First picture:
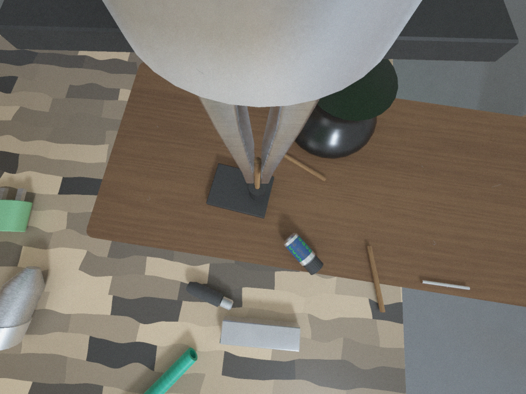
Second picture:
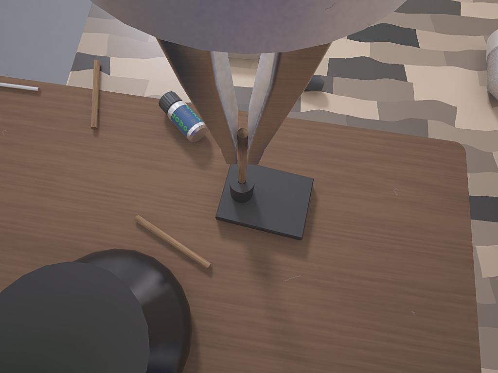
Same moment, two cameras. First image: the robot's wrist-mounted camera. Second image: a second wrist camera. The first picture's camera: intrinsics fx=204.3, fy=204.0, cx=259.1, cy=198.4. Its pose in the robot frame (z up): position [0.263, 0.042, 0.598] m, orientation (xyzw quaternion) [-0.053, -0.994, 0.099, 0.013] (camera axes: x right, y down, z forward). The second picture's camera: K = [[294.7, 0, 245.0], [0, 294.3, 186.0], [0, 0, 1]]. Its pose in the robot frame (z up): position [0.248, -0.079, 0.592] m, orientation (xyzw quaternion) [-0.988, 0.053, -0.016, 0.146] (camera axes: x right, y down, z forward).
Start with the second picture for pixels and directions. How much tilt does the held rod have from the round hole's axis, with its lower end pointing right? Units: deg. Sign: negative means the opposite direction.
0
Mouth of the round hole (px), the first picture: [257, 186]
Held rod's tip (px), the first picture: [257, 186]
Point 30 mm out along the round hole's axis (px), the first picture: [257, 178]
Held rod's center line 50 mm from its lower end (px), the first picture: [257, 171]
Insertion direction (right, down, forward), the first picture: [-0.02, 0.20, 0.98]
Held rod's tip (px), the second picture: [241, 180]
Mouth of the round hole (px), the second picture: [241, 180]
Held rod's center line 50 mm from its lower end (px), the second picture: [242, 152]
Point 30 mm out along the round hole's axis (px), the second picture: [242, 165]
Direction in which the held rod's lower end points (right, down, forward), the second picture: [-0.02, 0.29, 0.96]
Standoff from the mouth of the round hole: 0.2 mm
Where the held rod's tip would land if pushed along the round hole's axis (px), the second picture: [241, 180]
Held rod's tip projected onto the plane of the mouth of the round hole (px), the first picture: [257, 186]
